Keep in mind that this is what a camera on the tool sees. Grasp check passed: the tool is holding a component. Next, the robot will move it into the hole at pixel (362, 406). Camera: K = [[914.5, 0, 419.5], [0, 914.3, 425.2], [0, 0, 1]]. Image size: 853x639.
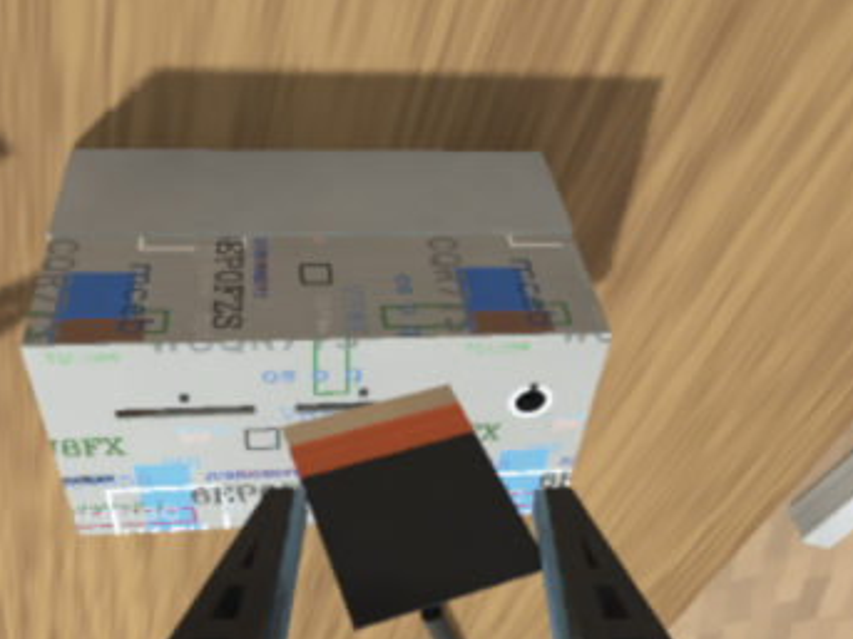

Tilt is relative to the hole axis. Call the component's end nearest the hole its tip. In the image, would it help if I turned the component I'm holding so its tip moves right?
Yes

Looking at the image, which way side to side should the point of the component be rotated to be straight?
Right

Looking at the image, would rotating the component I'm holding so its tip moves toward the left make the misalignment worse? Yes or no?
Yes

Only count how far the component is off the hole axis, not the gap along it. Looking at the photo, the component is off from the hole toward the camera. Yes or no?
Yes

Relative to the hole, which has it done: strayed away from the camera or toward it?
toward

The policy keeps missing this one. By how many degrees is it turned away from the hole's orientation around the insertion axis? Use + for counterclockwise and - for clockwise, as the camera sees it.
4°

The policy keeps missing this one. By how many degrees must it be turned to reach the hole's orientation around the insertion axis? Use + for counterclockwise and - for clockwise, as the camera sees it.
-4°

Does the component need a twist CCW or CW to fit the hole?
It needs a 4° twist CW.
